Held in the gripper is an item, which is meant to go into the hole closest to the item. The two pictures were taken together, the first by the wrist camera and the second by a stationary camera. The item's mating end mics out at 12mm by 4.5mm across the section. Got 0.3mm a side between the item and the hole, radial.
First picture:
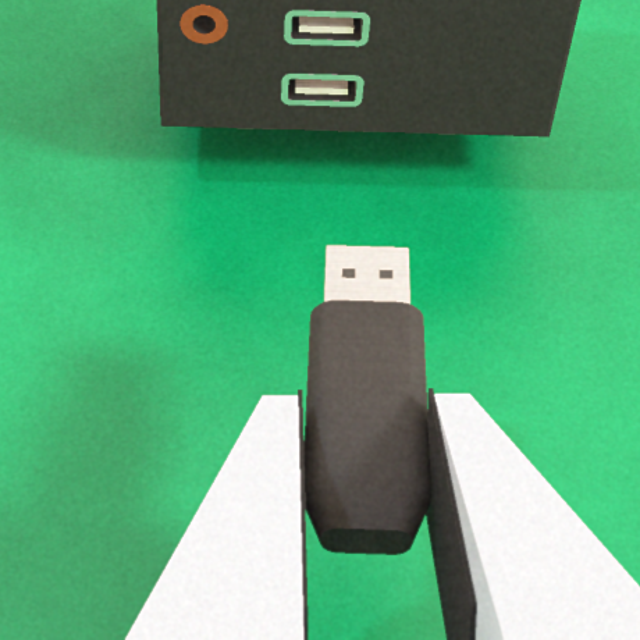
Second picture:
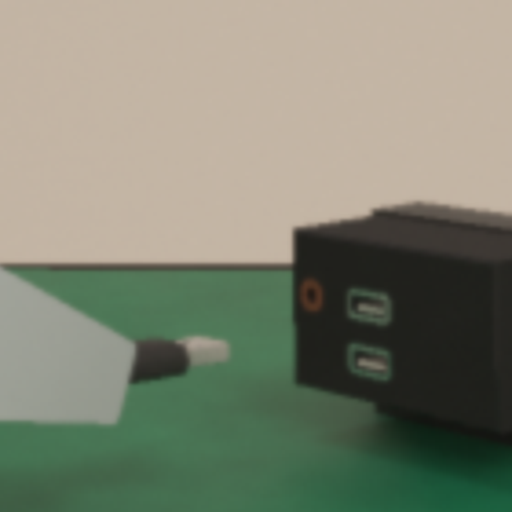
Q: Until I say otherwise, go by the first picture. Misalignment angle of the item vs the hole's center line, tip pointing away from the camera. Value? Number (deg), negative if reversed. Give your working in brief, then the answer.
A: If it were straight, the item would be seen about 47° from end-on
It's seen about 46° from end-on
Its tail end leans 47 - 46 = 1° closer to the camera, so its tip points farther from the camera
=> 1

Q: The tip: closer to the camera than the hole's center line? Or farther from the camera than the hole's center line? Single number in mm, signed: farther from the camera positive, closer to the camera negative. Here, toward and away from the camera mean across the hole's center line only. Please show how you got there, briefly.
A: The first picture: tip at [366, 256], hole at [326, 28]
The second picture: tip at [213, 349], hole at [368, 306]
Let g be the gap along the axis, d the offset away from the first picture's camera, and s the offset to the right in the first picture
s ≈ 4.3 mm
In the first picture it looks 33.4 mm out along the axis: 0.6 g + 0.8 d - 0.01 s = 33.4
In the second picture it looks 2.7 mm across the axis (down is positive): 0.99 d + 0.15 s = 2.7
Solving: g = 53.0 mm, d = 2.1 mm
=> 2.1

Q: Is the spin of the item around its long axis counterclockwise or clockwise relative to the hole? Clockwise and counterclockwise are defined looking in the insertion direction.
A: Counterclockwise

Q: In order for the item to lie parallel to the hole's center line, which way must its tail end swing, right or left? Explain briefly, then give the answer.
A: Tip at [366, 256]
30 mm back along its center line: [366, 423]
If it were straight, that would be at [378, 426]
The difference has a component of 12.0 px left
At about 7.78 px/mm, that's 12.0 / 7.78 = 1.5 mm
Its tail end leans asin(1.5 / 30) = 3° that way, so its tip points right
=> Right
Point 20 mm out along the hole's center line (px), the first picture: [330, 101]
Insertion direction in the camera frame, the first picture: [-0.02, -0.67, 0.74]
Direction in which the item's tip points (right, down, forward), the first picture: [0.03, -0.65, 0.76]
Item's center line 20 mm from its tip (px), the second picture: [141, 360]
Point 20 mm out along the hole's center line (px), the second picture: [308, 318]
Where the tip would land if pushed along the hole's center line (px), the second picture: [381, 315]
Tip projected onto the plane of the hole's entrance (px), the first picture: [351, 36]

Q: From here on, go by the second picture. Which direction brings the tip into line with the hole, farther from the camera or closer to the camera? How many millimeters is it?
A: Farther, 3.9 mm

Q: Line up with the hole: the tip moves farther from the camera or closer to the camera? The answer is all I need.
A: Farther

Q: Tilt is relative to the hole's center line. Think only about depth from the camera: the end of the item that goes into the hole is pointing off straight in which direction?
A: Toward the camera
